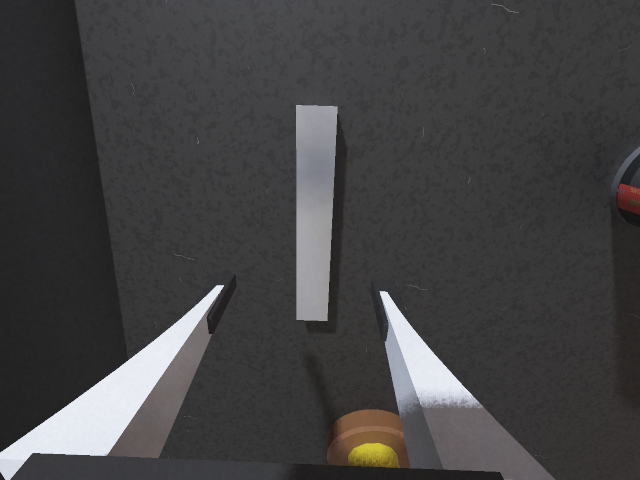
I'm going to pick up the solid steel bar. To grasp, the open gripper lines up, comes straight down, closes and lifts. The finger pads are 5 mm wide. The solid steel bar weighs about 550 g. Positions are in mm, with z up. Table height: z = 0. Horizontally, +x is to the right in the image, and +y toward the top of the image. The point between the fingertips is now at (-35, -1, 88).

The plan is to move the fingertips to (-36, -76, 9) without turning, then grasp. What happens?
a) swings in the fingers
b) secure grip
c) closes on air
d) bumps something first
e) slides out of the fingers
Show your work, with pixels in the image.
Open fingertips: (271, 309) and (350, 312)
Their height above the table: 9 mm
Way in: clear.
The fingers overlap it by 11 mm from their tips.
Width at the pads: 23 mm
Once gripped, the pads press on it head-on.
Weight: about 550 g
Center of mass: (314, 223), 75 mm horizontally from the middle of where it's gripped
That's more twist than the pads can resist.
Answer: a
